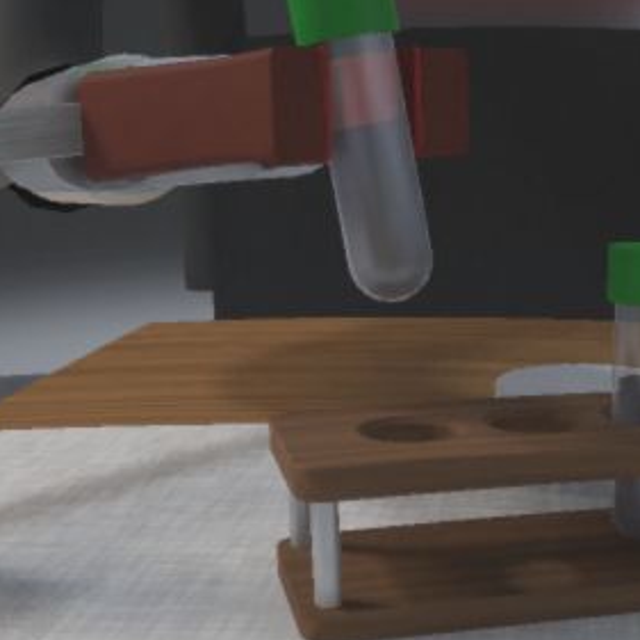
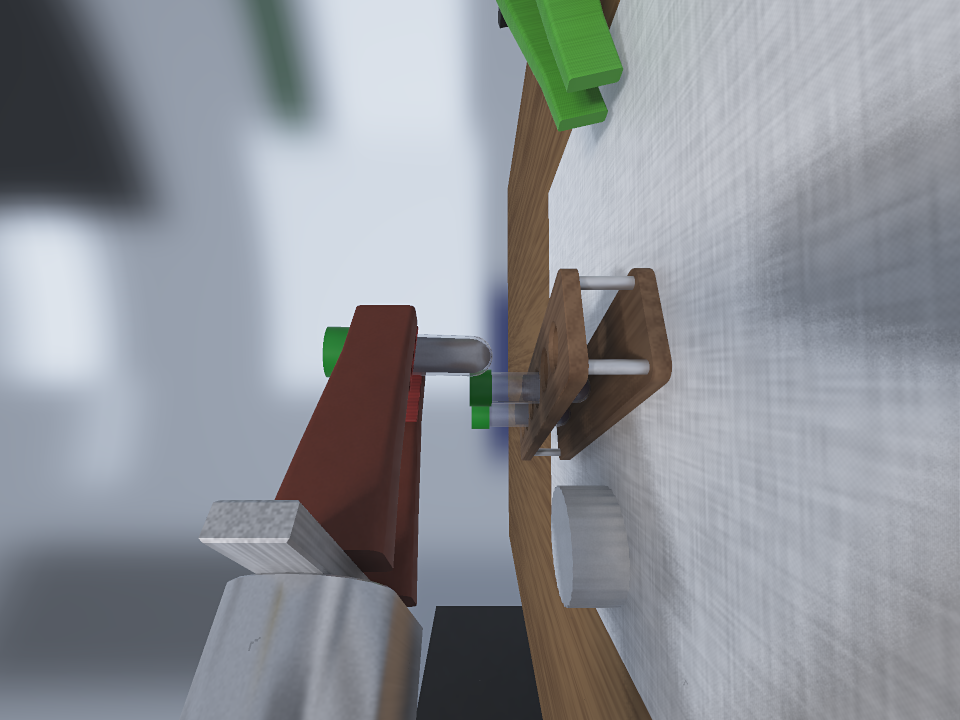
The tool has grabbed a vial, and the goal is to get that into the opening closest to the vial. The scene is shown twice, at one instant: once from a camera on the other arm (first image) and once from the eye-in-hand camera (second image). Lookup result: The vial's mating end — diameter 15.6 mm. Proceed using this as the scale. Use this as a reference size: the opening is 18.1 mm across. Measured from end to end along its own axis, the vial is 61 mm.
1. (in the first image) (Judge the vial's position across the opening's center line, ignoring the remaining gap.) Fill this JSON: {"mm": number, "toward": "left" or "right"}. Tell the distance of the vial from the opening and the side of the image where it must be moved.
{"mm": 2.0, "toward": "right"}
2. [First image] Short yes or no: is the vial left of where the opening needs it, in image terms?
Yes
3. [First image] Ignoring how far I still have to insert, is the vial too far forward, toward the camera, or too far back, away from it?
It's too far back.
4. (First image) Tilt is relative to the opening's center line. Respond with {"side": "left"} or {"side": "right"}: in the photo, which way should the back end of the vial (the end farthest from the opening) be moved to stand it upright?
{"side": "right"}
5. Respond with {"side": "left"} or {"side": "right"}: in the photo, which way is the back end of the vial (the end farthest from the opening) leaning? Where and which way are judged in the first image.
{"side": "left"}
